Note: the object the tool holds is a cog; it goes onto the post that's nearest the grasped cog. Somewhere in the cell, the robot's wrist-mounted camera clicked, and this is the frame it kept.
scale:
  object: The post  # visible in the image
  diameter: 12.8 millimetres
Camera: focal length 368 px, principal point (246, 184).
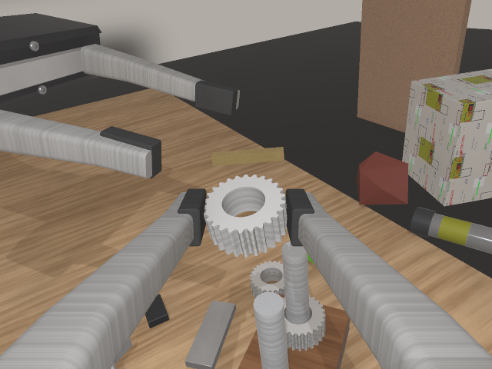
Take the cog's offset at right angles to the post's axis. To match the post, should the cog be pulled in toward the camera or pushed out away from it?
Pulled in

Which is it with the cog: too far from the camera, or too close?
Too far from the camera, 4.3 mm.

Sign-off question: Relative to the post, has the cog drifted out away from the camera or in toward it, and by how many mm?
Out away from the camera, 4.3 mm

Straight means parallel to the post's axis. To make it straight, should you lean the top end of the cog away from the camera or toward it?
away

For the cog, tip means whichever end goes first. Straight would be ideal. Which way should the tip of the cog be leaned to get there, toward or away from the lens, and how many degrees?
Toward the lens, 10°

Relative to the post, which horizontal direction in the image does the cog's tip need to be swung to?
Left

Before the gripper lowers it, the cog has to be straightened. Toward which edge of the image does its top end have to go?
Right

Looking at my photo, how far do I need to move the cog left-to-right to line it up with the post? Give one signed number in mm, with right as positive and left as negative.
+4.1 mm

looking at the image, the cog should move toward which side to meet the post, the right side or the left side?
the right side

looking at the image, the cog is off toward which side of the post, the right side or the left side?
the left side
